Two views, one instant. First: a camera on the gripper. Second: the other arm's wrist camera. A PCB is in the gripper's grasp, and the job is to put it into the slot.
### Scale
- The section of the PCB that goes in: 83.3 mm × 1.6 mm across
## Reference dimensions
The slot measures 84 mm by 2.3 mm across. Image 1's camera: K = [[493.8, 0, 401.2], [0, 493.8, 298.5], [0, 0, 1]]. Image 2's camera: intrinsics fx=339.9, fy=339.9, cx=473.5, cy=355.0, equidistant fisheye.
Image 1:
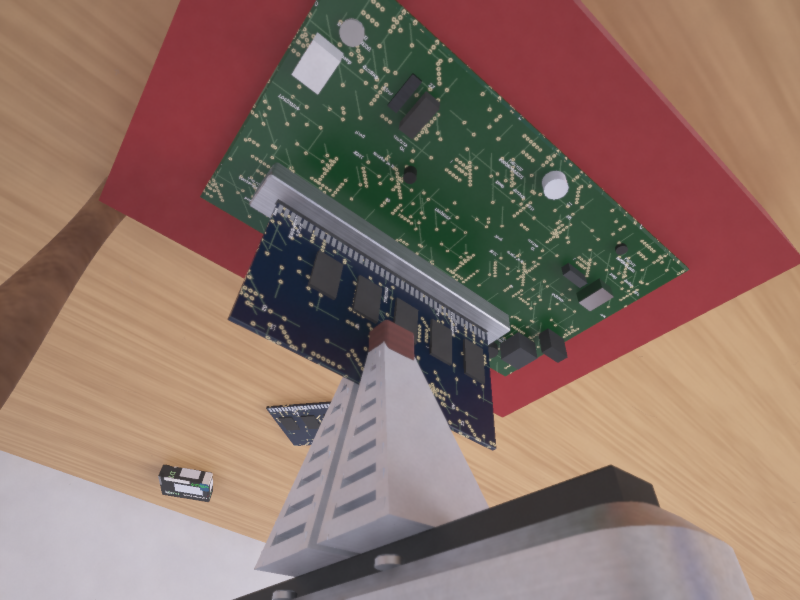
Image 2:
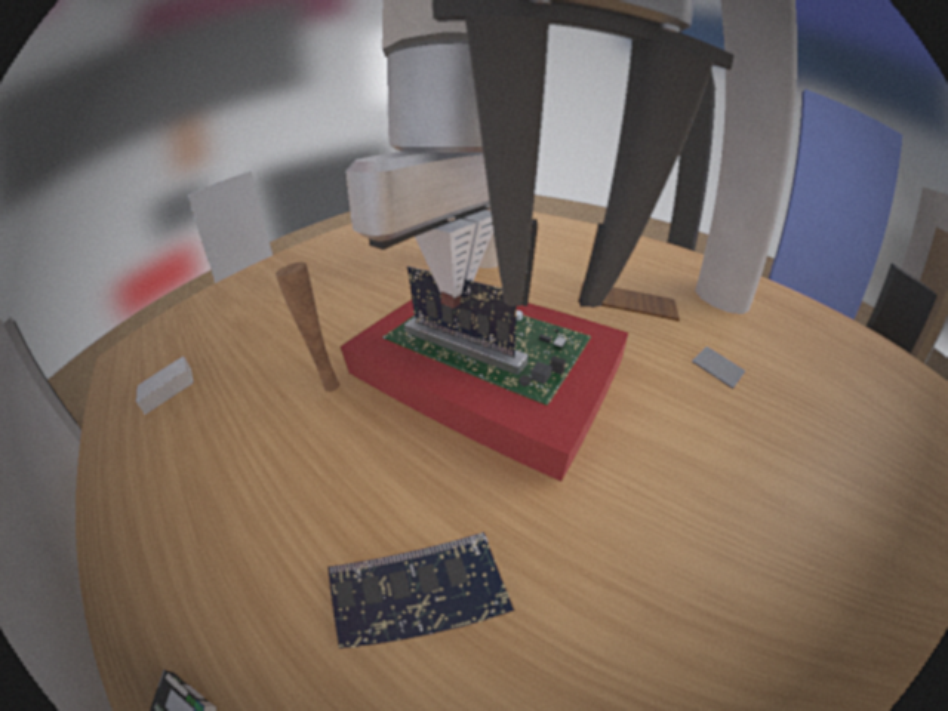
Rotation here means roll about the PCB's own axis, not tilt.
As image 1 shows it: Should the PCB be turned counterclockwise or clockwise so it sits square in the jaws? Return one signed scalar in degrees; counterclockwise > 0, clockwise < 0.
-2
